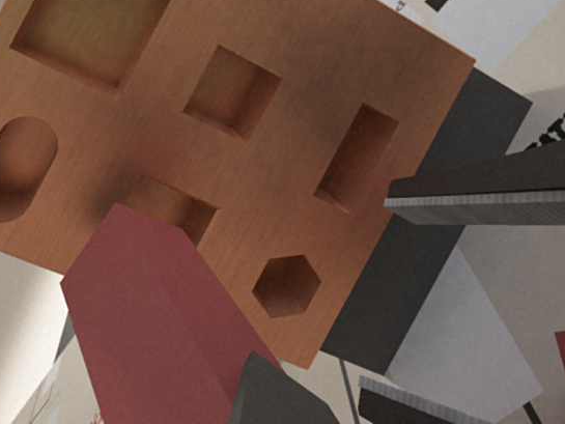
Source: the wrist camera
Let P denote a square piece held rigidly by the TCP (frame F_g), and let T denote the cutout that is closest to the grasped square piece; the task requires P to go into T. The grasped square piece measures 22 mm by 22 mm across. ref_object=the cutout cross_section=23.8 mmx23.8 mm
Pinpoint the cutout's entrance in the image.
[159, 232]
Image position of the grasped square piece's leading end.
[124, 254]
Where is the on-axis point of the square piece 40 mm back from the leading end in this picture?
[204, 409]
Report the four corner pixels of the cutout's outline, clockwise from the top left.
[141, 176], [217, 210], [177, 285], [99, 254]
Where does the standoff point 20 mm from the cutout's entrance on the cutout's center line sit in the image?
[168, 274]
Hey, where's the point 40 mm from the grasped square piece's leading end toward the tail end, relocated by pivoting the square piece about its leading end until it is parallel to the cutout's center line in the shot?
[129, 390]
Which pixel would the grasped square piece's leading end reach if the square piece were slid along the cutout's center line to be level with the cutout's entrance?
[123, 227]
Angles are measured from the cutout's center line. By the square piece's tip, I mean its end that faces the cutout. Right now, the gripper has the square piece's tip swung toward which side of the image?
Left
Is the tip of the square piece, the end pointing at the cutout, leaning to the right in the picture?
No
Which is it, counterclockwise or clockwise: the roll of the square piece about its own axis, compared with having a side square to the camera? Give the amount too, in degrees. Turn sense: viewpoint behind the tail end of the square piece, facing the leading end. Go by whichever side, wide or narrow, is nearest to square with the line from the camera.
counterclockwise, 32°
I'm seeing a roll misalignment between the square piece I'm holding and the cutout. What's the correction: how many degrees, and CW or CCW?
8° CCW
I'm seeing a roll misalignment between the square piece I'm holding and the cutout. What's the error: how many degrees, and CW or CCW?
8° CW
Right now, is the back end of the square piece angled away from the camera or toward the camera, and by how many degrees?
Away from the camera, 14 degrees
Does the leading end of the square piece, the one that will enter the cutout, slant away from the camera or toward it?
toward
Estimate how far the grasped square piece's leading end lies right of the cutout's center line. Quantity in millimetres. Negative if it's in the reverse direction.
-9.5
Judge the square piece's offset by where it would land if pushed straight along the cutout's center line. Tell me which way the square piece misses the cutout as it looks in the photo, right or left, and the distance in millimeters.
Left, 9.5 millimeters
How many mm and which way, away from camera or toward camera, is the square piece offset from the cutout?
3.3 mm toward the camera.
